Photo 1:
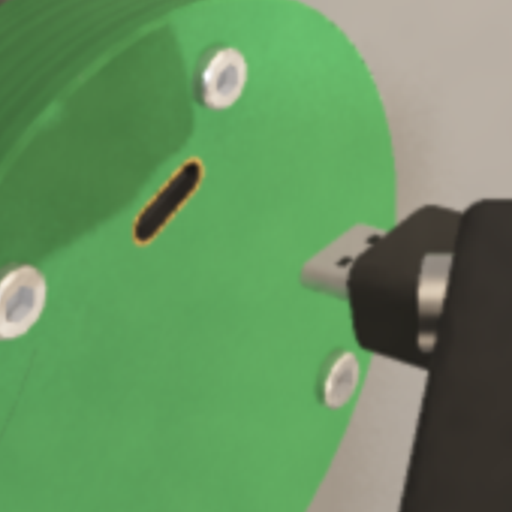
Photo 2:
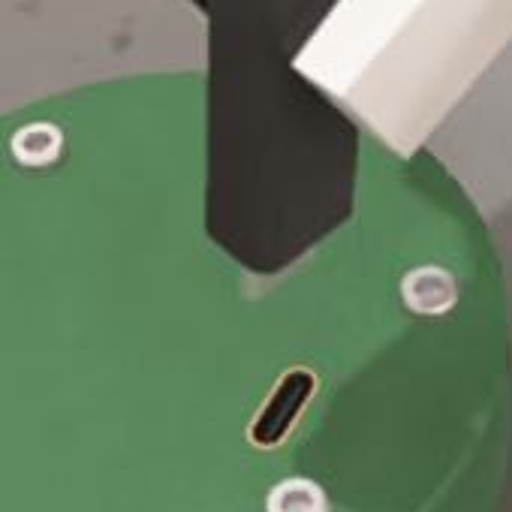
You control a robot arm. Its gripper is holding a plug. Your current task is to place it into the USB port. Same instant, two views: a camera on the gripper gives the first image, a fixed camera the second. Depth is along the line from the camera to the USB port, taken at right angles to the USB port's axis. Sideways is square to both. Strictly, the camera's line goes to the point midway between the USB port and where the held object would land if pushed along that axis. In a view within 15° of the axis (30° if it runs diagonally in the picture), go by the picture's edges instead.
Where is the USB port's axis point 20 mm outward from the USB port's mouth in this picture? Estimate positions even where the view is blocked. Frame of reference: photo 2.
[266, 272]
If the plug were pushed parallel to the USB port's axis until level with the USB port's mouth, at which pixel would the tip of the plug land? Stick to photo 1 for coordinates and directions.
[161, 201]
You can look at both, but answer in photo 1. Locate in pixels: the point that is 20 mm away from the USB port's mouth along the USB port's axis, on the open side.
[342, 255]
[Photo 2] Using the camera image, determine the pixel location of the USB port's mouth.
[283, 407]
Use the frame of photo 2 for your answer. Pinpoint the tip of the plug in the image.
[277, 272]
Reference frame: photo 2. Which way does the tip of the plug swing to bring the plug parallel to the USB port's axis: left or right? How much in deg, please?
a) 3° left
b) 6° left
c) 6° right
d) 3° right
c
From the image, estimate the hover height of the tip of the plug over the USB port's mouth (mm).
20
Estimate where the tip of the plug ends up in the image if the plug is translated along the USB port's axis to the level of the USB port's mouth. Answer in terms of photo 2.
[292, 404]
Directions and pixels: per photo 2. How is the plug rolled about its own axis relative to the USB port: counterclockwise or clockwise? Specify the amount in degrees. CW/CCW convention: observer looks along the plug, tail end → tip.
17° clockwise
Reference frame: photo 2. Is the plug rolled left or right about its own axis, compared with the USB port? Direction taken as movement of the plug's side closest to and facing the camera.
Left
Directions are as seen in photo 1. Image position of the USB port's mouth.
[168, 200]
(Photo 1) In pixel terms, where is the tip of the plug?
[331, 255]
